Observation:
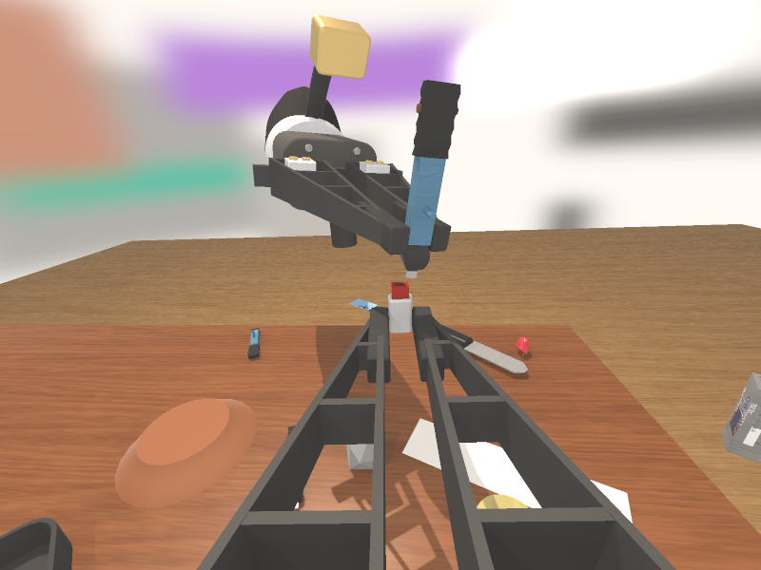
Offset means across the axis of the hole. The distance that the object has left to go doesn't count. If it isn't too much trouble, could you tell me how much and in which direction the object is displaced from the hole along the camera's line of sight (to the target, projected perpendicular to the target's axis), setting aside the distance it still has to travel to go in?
2.8 mm toward the camera
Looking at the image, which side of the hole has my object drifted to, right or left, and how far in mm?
Right, 4.6 mm
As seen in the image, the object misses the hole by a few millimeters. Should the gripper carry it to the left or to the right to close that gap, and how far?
To the left, 4.6 mm
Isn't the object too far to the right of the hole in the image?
Yes
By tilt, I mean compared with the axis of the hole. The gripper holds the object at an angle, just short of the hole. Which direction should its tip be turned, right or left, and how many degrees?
Right, 7.4 degrees
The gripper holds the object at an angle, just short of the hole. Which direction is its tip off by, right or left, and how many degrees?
Left, 7.4 degrees
